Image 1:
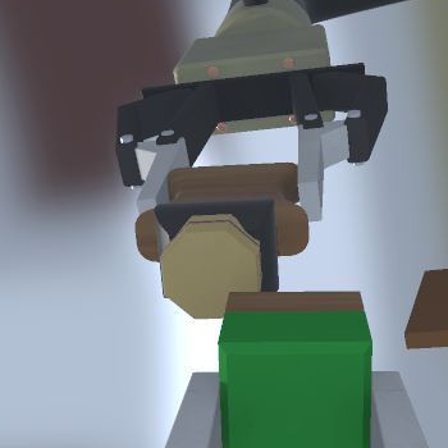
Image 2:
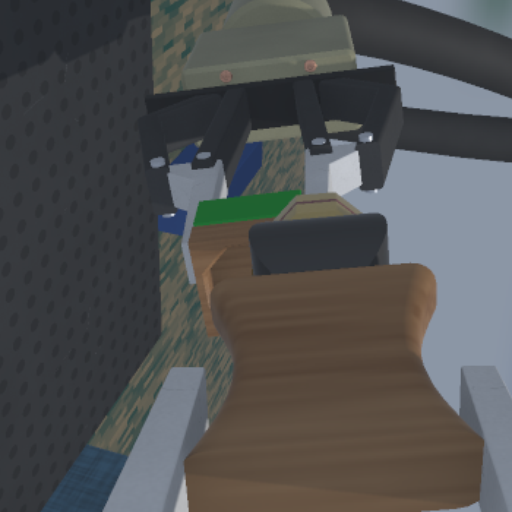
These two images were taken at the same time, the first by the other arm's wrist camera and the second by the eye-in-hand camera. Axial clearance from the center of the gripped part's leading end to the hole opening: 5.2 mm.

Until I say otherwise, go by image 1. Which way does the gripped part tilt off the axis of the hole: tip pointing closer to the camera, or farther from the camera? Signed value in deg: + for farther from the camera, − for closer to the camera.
1
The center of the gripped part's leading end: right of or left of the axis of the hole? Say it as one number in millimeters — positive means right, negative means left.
-19.9
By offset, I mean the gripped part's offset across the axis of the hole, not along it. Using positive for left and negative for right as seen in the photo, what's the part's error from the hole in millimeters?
+19.9 mm
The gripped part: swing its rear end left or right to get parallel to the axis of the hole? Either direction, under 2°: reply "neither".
neither
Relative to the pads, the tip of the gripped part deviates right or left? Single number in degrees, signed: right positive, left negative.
2
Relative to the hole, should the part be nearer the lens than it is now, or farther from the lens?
Farther
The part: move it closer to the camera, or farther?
Farther
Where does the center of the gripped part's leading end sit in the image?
[210, 276]
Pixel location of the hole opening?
[295, 351]
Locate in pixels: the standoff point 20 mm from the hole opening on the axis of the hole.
[294, 311]
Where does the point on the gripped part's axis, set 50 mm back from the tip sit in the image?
[228, 208]
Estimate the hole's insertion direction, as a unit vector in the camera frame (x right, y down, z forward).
[-0.01, 0.25, -0.97]
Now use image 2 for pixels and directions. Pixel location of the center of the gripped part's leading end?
[319, 233]
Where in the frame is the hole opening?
[252, 285]
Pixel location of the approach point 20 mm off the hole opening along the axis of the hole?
[247, 335]
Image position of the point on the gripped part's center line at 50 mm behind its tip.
[327, 371]
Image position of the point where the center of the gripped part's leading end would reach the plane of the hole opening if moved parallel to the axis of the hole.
[318, 222]
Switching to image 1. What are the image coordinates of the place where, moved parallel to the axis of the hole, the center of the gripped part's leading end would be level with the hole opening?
[207, 285]
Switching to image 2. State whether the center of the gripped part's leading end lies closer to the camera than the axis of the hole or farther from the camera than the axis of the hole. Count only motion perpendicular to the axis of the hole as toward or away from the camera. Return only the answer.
Closer
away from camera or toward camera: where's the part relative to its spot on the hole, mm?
toward camera, 17.8 mm
